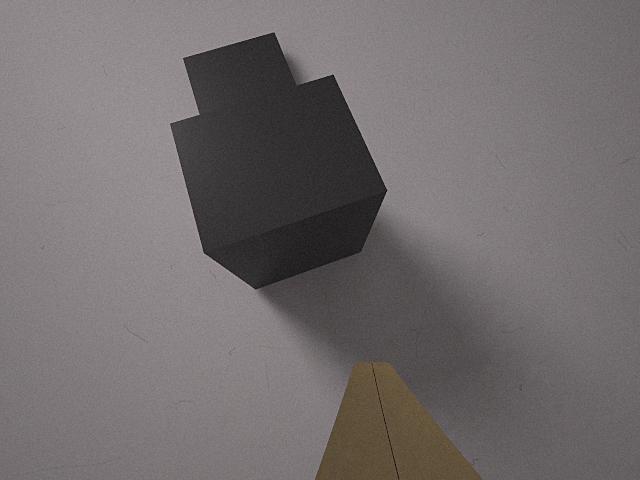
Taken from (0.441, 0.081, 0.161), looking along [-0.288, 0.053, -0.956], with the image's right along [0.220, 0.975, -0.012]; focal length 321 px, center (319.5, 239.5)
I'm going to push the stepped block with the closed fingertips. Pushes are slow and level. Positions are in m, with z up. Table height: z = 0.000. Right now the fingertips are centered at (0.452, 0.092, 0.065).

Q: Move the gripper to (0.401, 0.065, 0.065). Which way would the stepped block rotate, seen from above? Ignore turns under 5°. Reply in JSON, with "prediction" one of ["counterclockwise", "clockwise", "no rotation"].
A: {"prediction": "clockwise"}

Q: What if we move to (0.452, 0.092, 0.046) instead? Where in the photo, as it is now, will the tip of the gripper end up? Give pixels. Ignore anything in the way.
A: (362, 363)

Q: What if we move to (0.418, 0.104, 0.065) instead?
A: (378, 247)
